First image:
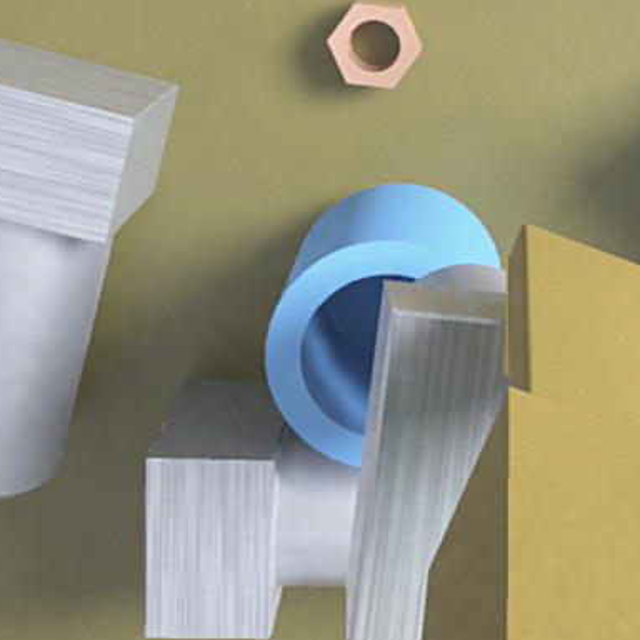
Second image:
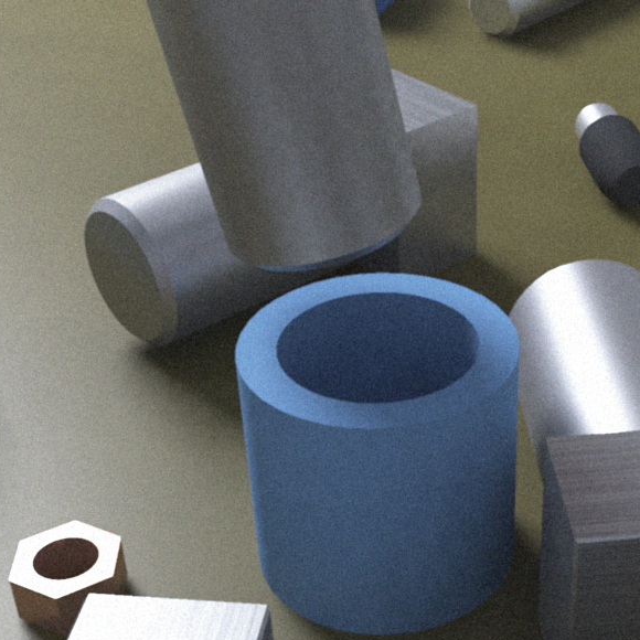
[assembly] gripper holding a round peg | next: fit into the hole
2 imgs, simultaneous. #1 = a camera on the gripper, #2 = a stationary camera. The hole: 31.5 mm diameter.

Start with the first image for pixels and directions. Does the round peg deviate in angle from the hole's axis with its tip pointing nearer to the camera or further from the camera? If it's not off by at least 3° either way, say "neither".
Further
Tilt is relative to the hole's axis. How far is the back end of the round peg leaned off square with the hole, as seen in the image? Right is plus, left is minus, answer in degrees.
4°
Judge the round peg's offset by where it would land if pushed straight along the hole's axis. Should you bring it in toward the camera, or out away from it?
Out away from it
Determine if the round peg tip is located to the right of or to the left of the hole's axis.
Right
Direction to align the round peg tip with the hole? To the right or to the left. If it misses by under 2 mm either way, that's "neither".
Left
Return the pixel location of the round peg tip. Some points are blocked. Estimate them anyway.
[466, 353]
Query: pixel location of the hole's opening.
[388, 357]
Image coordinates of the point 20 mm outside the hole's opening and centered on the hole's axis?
[381, 403]
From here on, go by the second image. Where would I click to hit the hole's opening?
[378, 344]
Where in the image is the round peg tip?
[327, 229]
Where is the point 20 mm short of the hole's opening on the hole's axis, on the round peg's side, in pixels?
[373, 230]
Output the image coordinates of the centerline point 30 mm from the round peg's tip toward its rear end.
[274, 44]
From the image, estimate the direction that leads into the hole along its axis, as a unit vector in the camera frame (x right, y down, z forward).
[-0.01, 0.81, 0.59]
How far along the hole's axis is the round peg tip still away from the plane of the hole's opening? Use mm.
13.2 mm
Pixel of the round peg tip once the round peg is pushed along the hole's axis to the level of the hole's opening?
[332, 301]
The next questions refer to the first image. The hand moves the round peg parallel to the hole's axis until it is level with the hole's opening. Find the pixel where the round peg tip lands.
[465, 325]
